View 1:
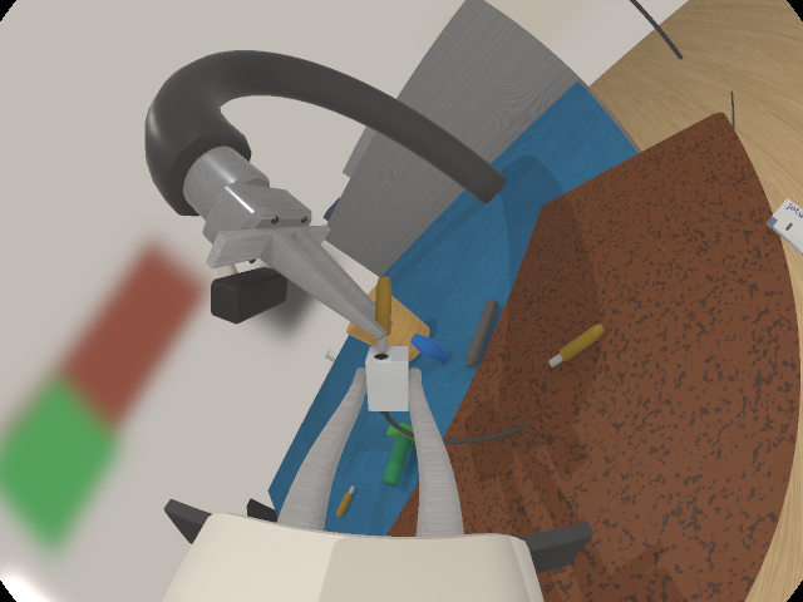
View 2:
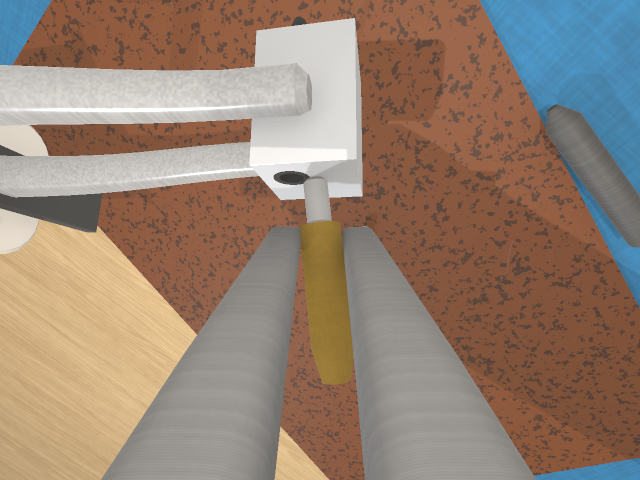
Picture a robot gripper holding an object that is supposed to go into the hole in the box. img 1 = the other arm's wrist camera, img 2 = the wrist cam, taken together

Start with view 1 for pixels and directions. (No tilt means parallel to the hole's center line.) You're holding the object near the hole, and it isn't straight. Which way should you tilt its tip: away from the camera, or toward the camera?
away
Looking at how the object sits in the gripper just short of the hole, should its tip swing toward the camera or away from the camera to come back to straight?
Its tip should swing 5.9° away from the camera.
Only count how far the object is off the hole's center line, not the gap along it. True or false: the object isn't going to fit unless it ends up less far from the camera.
True
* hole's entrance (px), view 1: (381, 356)
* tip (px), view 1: (382, 351)
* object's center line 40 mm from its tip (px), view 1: (384, 283)
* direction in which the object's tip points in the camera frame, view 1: [-0.04, 0.99, 0.14]
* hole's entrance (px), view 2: (291, 178)
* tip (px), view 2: (314, 179)
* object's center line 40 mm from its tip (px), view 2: (334, 361)
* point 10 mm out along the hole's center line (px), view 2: (290, 220)
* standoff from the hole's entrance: 0.6 mm
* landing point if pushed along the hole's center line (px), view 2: (315, 176)
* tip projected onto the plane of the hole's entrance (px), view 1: (382, 352)
